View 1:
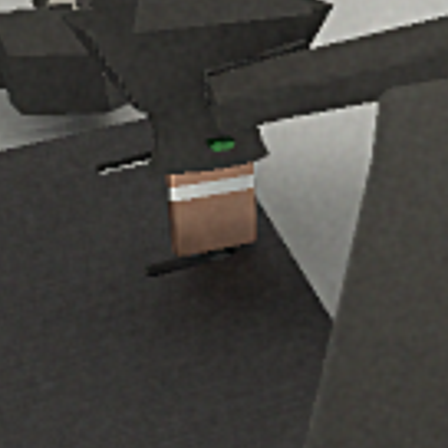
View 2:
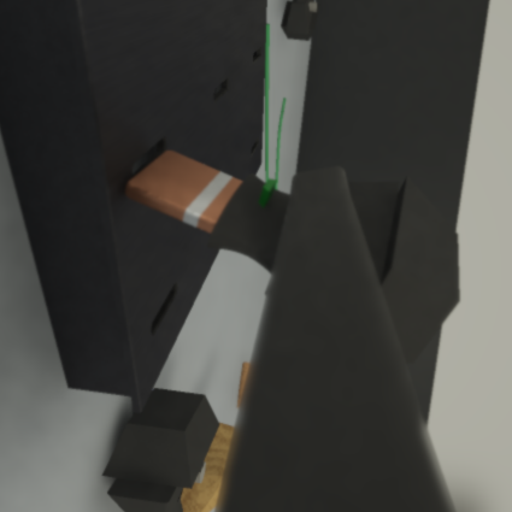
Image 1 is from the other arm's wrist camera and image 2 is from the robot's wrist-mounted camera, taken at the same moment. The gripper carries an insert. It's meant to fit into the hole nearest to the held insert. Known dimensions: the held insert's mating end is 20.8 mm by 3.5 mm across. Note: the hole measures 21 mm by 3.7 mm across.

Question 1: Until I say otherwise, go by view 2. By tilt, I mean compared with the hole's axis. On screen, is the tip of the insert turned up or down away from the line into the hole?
up
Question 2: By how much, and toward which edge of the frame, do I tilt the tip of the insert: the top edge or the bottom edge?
17° toward the bottom edge
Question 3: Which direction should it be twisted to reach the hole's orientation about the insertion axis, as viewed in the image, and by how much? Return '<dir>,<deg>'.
clockwise,4
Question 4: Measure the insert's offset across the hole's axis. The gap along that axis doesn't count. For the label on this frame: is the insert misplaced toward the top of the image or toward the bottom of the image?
Bottom
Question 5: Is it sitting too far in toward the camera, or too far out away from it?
Too far in toward the camera
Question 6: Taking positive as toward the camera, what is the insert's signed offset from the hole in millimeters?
+5.9 mm
